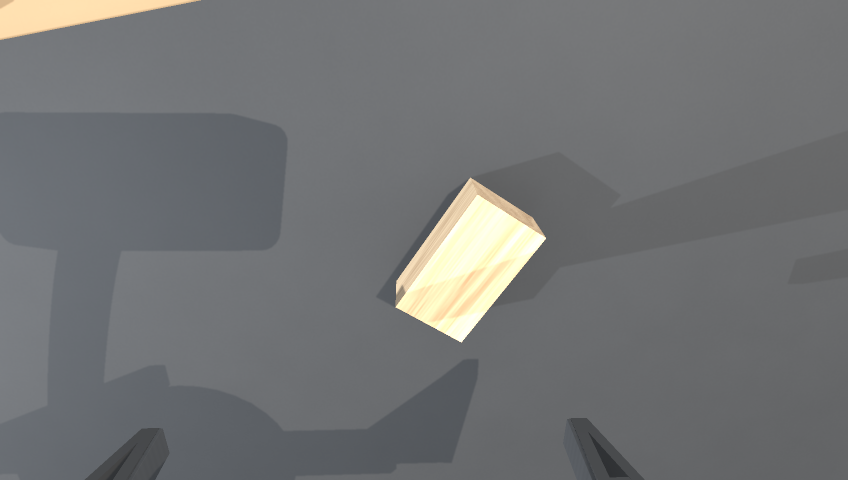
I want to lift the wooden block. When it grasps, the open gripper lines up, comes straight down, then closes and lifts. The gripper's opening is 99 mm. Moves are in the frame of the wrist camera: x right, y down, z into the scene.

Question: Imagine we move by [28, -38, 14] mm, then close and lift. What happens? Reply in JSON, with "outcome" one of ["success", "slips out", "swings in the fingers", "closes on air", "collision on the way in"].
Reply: {"outcome": "closes on air"}
